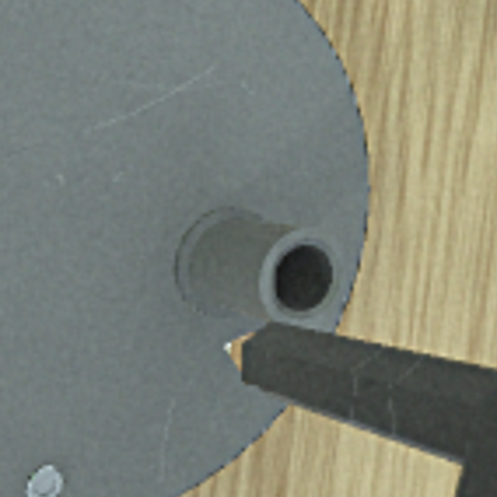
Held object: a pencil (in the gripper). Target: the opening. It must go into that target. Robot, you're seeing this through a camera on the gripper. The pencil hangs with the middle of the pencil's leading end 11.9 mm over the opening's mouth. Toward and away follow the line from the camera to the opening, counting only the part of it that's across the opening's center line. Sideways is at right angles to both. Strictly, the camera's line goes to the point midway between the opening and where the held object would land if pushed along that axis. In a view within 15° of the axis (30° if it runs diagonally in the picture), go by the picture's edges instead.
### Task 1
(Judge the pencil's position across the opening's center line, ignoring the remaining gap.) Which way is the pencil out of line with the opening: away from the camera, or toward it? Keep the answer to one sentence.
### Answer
It is out of line toward the camera.

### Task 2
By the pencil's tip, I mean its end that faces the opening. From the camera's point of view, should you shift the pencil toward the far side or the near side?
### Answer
The far side

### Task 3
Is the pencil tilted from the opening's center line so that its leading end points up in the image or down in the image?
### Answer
down

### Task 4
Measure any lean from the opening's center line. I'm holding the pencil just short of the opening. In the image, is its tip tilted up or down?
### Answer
Down

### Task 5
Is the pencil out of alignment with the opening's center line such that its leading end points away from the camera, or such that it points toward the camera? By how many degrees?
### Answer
toward, 1 degree

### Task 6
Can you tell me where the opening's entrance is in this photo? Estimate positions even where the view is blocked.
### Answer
[305, 278]

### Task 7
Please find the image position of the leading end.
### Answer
[228, 346]

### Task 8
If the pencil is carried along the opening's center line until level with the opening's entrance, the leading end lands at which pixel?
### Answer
[207, 337]

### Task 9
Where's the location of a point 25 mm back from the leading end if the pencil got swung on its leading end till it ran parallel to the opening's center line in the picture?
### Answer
[281, 368]
